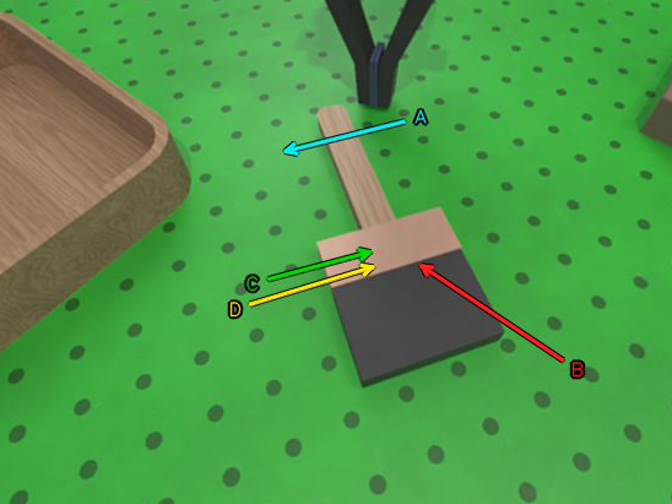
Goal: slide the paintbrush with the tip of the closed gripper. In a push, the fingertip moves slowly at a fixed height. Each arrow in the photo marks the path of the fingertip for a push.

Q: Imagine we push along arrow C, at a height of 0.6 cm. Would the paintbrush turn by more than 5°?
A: No
